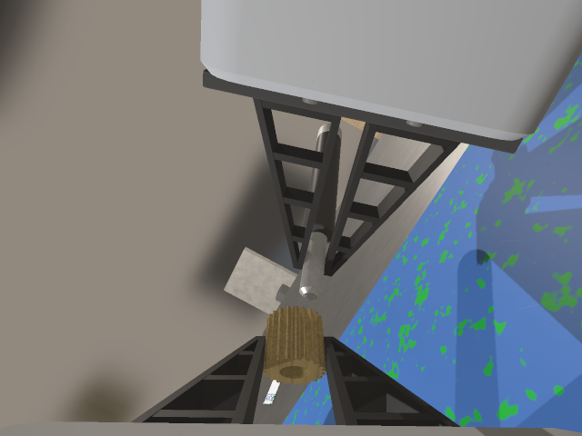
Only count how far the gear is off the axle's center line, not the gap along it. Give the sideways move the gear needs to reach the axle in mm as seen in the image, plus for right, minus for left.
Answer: +5.4 mm
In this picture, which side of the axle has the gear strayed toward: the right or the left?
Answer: It has strayed toward the left.
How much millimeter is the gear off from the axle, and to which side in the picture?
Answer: 5.4 mm to the left
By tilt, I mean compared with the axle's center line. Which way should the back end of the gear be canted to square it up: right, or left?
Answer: It should be canted left.
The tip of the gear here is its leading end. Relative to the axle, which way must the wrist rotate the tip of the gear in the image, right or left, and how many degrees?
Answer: Right, 8 degrees
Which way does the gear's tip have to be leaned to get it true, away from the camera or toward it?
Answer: Toward
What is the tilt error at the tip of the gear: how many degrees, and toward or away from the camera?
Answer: 5° away from the camera
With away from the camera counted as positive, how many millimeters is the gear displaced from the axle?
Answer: 4.3 mm
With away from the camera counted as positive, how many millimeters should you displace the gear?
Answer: -4.3 mm
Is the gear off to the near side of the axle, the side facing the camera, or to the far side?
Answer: far
